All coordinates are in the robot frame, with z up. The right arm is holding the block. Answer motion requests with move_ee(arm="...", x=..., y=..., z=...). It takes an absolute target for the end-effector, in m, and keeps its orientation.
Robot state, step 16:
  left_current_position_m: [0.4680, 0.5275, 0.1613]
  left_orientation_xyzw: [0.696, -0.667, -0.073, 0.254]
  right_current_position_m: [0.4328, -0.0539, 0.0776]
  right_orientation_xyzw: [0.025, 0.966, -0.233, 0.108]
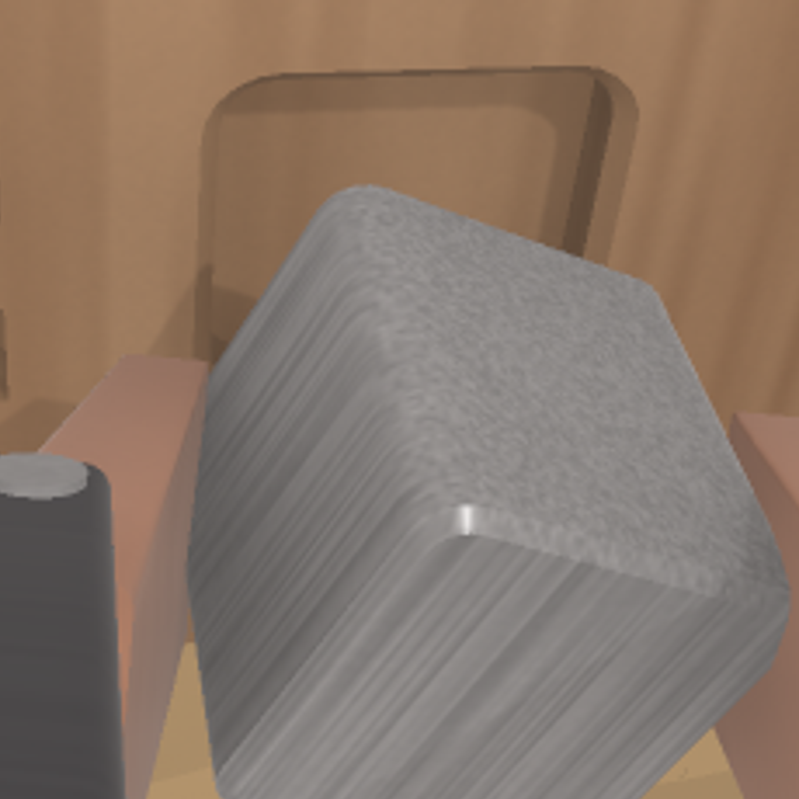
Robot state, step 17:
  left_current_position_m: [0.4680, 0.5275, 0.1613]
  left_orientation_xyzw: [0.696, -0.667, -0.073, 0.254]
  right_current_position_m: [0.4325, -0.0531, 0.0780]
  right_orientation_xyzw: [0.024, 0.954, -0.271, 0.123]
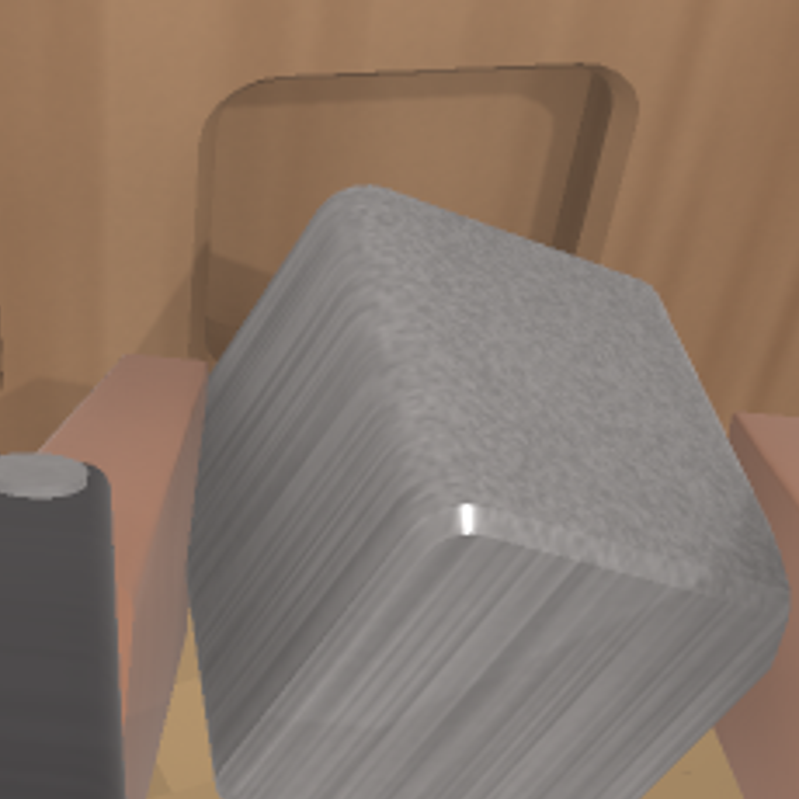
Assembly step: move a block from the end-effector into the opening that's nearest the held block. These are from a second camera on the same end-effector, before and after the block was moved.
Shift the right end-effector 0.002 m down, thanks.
move_ee(arm="right", x=0.4325, y=-0.0531, z=0.0760)
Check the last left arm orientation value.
[0.696, -0.667, -0.073, 0.254]
